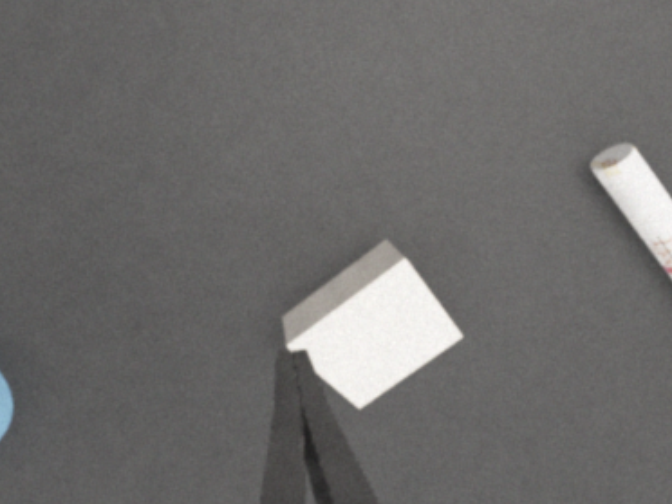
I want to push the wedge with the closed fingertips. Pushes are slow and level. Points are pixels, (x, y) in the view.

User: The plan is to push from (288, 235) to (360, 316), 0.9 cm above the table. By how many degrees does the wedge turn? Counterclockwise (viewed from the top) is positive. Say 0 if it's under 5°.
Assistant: 0
